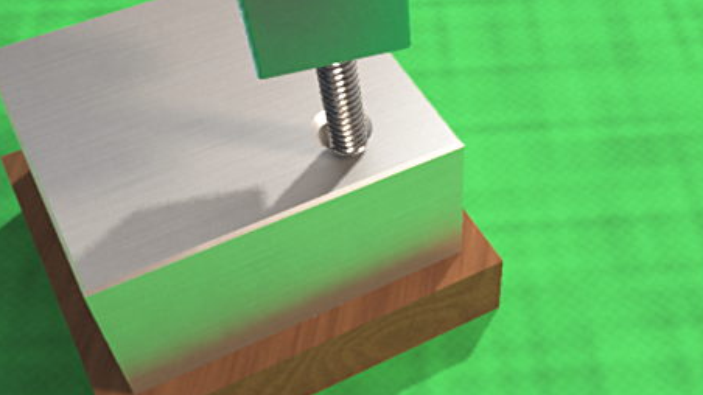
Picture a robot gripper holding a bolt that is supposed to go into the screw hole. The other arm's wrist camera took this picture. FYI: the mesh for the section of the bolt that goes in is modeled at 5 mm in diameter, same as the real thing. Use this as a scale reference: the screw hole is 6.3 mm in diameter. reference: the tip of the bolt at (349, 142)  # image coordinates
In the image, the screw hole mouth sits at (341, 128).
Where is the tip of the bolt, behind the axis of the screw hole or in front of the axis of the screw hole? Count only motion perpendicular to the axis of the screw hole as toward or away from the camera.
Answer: In front

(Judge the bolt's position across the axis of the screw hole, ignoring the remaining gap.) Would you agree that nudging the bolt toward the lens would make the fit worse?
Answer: Yes

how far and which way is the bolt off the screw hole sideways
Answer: 0.8 mm right

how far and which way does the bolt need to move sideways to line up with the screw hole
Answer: 0.8 mm left

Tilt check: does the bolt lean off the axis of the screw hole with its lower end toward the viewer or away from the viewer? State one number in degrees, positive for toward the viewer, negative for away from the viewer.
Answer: 0

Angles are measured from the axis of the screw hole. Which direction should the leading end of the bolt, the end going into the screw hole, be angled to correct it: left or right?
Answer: left

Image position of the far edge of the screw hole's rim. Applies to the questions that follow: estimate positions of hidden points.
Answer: (339, 111)

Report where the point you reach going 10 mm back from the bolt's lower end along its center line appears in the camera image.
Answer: (339, 83)

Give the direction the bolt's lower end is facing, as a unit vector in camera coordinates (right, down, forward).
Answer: [0.02, 0.59, 0.81]

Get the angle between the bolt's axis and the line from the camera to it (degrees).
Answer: 45

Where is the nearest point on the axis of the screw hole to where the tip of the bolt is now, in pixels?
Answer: (340, 124)

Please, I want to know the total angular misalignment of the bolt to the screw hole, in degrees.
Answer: 2

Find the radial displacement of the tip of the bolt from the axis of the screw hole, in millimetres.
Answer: 3.5
